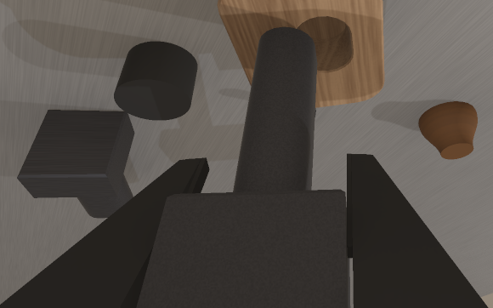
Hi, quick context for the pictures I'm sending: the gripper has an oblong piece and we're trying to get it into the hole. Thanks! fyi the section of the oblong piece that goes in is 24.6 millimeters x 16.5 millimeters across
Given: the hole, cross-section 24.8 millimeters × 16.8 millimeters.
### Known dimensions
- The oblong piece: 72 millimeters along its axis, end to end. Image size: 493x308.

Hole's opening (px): x=324, y=46
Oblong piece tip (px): x=289, y=52
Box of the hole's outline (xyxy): [294, 17, 352, 71]
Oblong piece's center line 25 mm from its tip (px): x=281, y=123
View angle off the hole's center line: 47°
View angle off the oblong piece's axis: 50°
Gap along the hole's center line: 1 mm
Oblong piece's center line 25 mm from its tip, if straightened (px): x=289, y=122
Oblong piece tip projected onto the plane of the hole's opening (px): x=289, y=50
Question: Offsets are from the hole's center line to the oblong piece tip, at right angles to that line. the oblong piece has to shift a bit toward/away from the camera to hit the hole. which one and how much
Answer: toward, 1 mm
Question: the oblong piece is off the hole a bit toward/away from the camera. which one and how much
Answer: away, 1 mm
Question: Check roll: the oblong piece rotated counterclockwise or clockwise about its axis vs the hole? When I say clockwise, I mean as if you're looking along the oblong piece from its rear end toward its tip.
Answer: Clockwise
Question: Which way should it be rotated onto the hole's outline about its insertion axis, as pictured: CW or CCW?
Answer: CCW
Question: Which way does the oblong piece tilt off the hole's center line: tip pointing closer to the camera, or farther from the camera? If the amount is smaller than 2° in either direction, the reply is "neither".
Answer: neither
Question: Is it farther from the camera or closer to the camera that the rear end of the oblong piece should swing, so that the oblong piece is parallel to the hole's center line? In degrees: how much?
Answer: 1° closer
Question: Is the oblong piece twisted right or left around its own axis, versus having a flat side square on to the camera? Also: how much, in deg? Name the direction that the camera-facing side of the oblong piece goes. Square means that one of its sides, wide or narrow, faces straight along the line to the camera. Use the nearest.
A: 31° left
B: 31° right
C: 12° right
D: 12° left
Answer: D
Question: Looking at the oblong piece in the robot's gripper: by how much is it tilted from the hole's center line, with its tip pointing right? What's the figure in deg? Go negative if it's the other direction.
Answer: 5
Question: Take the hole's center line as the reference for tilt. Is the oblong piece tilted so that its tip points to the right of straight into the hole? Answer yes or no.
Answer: yes
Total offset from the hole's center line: 11 mm
